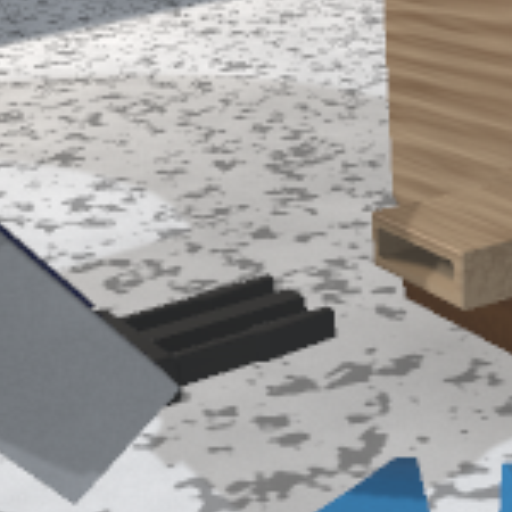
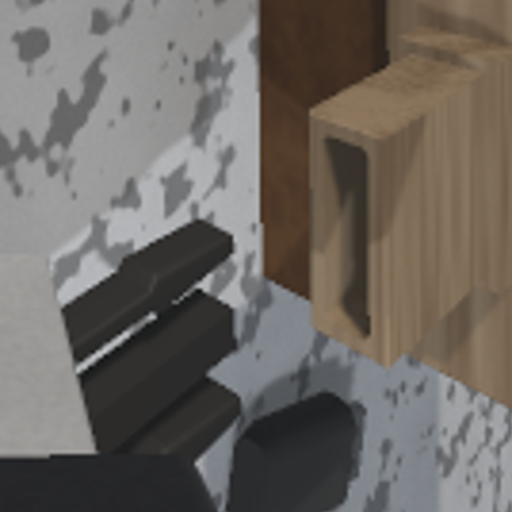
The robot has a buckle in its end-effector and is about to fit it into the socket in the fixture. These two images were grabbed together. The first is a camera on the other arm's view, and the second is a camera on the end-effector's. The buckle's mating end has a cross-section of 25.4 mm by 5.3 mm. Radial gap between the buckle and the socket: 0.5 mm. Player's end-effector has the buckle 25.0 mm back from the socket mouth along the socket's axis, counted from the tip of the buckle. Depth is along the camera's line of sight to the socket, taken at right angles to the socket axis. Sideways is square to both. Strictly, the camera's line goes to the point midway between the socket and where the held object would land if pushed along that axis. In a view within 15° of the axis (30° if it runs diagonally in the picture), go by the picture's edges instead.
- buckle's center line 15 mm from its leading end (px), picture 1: [225, 327]
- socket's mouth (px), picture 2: [346, 237]
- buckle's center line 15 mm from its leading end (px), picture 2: [137, 378]
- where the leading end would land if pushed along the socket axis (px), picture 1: [418, 274]
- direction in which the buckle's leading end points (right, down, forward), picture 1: [0.81, -0.27, 0.52]

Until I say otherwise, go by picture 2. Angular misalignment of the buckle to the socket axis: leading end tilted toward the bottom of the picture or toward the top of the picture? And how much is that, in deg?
1.3° up
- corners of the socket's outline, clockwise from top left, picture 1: [377, 226], [454, 262], [455, 295], [378, 257]
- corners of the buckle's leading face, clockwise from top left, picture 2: [196, 216], [233, 234], [242, 416], [205, 391]
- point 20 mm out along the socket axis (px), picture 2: [261, 299]
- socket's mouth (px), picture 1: [414, 259]
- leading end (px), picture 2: [219, 315]

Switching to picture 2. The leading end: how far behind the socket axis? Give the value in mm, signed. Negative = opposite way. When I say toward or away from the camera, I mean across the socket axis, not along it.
2.6

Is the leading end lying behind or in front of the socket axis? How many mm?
2.6 mm behind

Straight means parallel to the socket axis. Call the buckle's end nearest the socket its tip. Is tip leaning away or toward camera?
toward
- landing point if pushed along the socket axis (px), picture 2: [327, 237]
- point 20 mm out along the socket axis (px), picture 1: [320, 283]
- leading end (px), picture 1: [300, 305]
